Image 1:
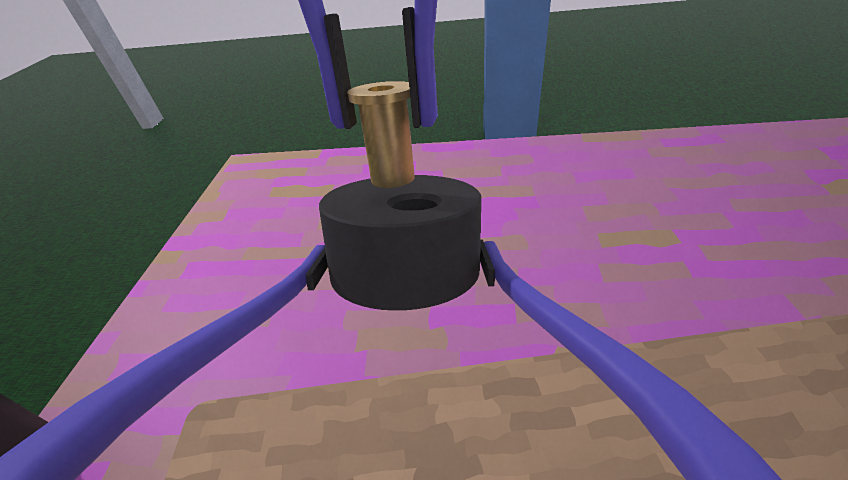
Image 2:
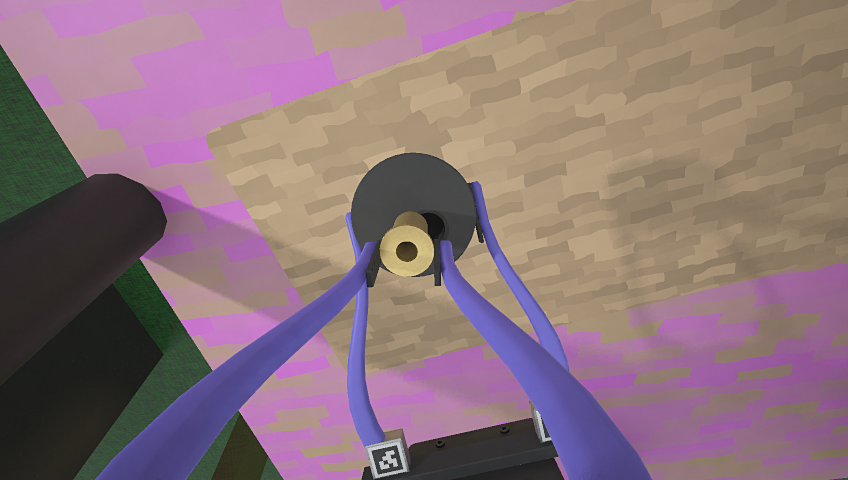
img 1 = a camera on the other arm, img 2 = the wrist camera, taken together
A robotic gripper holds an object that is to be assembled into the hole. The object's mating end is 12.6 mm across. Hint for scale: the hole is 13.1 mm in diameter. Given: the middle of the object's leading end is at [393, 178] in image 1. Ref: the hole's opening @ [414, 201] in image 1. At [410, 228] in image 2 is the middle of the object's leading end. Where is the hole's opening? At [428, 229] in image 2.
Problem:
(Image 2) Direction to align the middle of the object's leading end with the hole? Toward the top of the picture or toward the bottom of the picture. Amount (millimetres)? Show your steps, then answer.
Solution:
Leading end at [410, 228], hole at [428, 229]
Gap along the axis ≈ 5.9 mm
Pushed straight in, it lands at [411, 225]
Its miss has a component of 4.5 px toward the top of the picture
Scale that way ≈ 2.56 px/mm
Offset = 4.5 / 2.56 = 1.8 mm
Answer: down, 1.8 mm
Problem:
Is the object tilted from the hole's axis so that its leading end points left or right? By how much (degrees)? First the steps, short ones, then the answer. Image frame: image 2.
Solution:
Leading end at [410, 228]
20 mm back along its center line: [407, 246]
If it were straight, that would be at [408, 238]
The difference has a component of 0.8 px left
At about 3.1 px/mm, that's 0.8 / 3.1 = 0.3 mm
Its tail end leans asin(0.3 / 20) = 1° that way, so its leading end points right
Answer: right, 1°
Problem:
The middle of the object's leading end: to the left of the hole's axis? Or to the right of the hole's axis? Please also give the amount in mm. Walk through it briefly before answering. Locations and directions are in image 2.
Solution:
Leading end at [410, 228], hole at [428, 229]
Gap along the axis ≈ 5.9 mm
Pushed straight in, it lands at [411, 225]
Its miss has a component of 17.1 px left
Scale that way ≈ 2.59 px/mm
Offset = 17.1 / 2.59 = 6.6 mm
Answer: left, 6.6 mm
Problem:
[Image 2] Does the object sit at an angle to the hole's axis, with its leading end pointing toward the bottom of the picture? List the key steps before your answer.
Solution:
Leading end at [410, 228]
20 mm back along its center line: [407, 246]
If it were straight, that would be at [408, 238]
The difference has a component of 8.5 px toward the bottom of the picture
At about 3.04 px/mm, that's 8.5 / 3.04 = 2.8 mm
Its tail end leans asin(2.8 / 20) = 8° that way, so its leading end points toward the top of the picture
Answer: no
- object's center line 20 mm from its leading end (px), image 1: [383, 107]
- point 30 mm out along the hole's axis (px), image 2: [428, 246]
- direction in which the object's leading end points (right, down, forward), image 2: [0.01, -0.34, 0.94]
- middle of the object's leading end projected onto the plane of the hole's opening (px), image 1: [394, 198]
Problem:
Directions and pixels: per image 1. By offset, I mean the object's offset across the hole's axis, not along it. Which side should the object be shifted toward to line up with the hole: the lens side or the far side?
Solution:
the lens side
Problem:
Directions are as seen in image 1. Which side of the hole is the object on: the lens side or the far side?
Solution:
the far side
